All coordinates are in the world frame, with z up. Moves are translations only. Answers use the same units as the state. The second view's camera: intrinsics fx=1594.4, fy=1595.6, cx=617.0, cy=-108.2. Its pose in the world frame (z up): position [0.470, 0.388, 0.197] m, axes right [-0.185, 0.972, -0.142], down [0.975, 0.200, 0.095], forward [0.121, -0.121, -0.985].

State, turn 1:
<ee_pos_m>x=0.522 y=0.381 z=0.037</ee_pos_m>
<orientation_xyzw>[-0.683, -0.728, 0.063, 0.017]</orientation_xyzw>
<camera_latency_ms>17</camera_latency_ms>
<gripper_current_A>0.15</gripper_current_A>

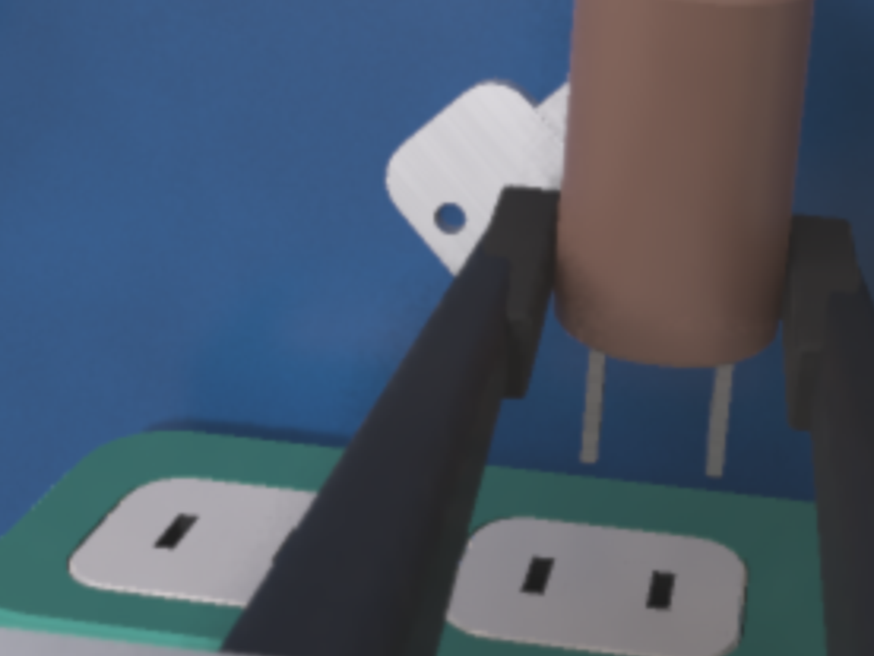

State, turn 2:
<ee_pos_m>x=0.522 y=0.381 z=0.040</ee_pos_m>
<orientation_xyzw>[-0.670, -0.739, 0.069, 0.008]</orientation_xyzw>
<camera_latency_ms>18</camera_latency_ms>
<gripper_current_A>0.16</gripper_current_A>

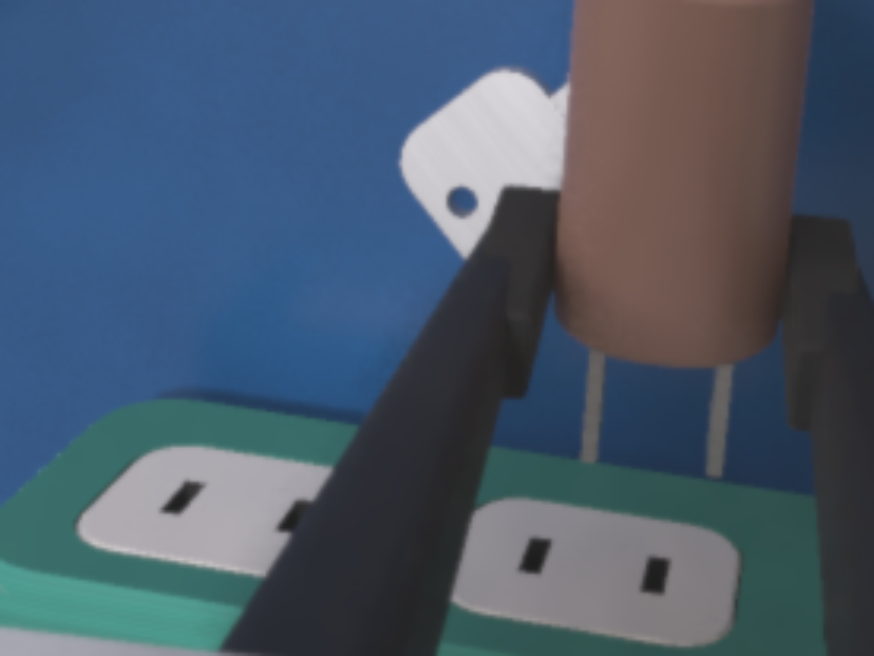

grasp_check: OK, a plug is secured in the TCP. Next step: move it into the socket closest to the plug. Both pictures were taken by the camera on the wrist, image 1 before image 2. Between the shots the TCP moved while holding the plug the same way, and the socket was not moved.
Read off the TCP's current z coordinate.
0.040 m
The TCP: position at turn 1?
x=0.522 y=0.381 z=0.037
